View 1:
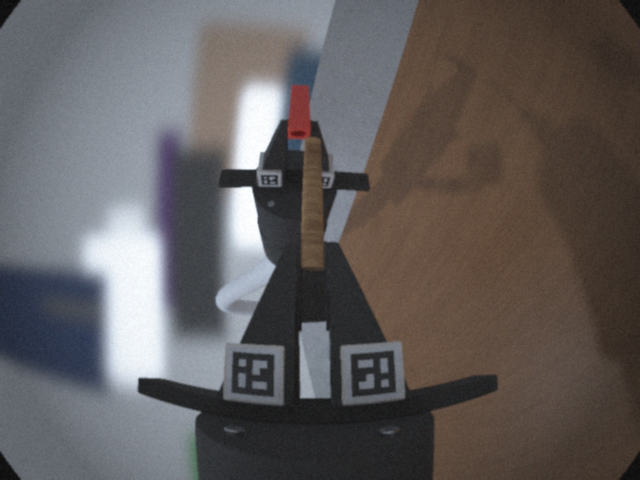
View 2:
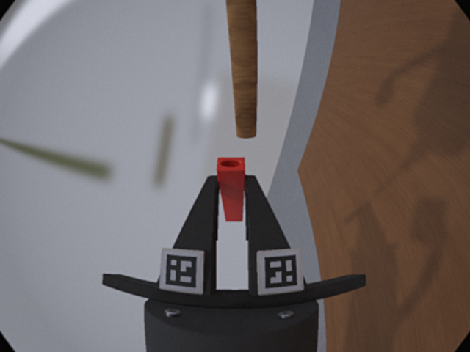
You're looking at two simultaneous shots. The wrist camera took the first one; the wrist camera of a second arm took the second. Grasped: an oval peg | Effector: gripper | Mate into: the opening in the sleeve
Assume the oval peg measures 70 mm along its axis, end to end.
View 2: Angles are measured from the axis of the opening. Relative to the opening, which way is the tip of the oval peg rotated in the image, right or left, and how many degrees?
Right, 2 degrees

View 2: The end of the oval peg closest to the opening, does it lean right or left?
It leans right.

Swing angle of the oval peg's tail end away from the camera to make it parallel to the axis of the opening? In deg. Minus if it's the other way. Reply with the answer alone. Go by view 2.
0

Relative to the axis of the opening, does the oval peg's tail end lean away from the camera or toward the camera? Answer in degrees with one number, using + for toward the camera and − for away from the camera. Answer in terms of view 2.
0

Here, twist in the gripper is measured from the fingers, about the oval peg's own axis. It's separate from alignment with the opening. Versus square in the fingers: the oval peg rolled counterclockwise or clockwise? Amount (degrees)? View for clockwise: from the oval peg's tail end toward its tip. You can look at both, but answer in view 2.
9° clockwise

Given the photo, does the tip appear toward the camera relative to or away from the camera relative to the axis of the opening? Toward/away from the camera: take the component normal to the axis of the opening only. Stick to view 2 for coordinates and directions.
away

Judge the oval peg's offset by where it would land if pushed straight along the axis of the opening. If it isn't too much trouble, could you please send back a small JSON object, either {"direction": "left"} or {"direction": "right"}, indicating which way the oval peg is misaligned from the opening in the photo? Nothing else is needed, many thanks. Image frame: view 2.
{"direction": "right"}
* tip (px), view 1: (312, 139)
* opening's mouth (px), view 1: (299, 134)
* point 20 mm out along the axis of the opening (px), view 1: (299, 156)
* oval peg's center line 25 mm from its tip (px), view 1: (312, 172)
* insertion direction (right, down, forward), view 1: [-0.06, -0.87, 0.49]
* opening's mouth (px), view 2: (230, 163)
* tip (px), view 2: (246, 136)
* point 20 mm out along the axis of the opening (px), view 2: (228, 127)
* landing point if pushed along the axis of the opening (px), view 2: (245, 154)
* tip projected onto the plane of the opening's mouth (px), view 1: (312, 127)
